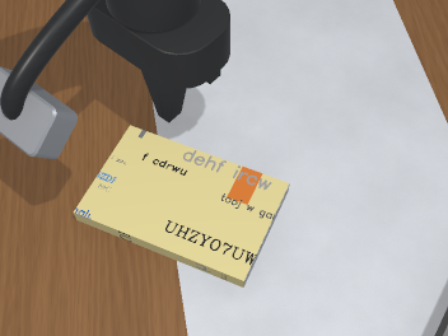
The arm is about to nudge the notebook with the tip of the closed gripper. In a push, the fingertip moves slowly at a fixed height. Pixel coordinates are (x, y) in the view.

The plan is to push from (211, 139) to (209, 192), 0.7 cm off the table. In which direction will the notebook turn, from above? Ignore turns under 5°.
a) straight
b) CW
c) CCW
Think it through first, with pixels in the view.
In the view, it goes mostly down.
The center of mass is at (183, 201).
The push's line passes right of the center of mass.
Pushing down, right of the center of mass, turns it clockwise.
Answer: b
